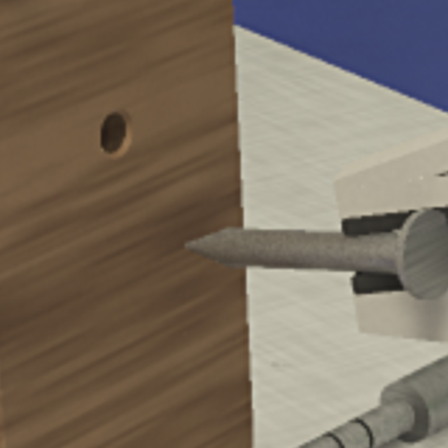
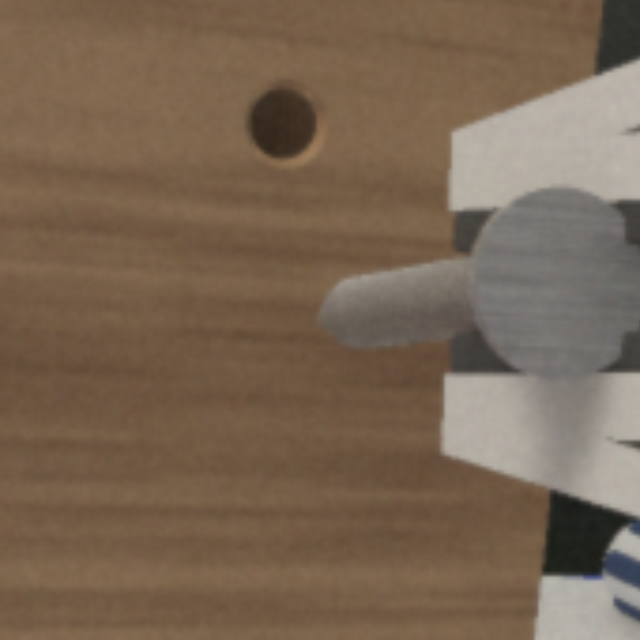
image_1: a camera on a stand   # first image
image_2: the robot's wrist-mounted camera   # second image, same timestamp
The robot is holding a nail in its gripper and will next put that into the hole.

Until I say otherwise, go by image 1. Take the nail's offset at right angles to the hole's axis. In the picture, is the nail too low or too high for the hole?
It's too low in the picture.

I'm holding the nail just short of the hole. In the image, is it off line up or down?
down

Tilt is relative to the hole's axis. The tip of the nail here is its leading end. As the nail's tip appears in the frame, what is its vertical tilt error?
Tip tilted down

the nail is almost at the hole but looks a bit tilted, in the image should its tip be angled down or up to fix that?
its tip should be angled up.

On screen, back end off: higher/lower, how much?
Higher, 8°

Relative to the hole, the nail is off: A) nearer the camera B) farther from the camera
B

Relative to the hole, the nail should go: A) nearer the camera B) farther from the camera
A

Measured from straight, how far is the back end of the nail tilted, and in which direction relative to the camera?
6°, toward the camera

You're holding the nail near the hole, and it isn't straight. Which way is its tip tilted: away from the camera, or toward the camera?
away

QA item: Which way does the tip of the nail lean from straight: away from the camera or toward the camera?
The tip leans 6° away from the camera.
